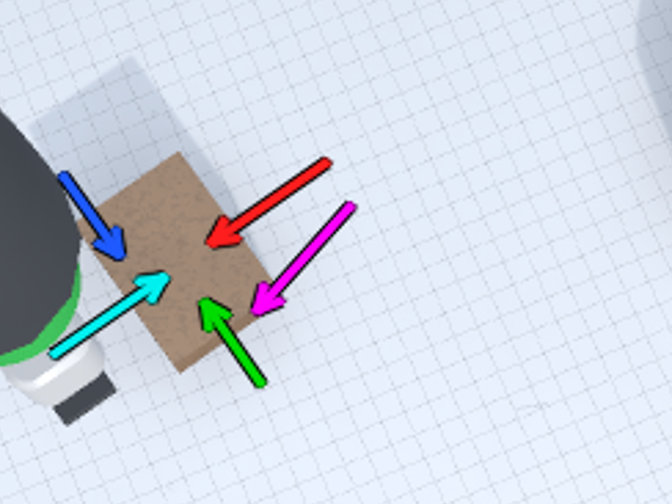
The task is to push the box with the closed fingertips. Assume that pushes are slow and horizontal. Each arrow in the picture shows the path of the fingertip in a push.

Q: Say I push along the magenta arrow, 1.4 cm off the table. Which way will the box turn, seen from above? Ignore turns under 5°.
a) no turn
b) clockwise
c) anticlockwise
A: b
